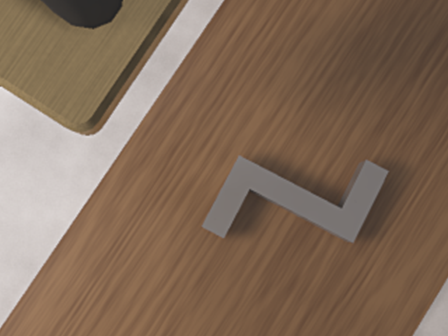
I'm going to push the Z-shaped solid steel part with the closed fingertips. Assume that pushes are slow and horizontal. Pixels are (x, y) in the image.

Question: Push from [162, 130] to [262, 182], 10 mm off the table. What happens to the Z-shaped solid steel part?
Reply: It slides along with almost no turn.
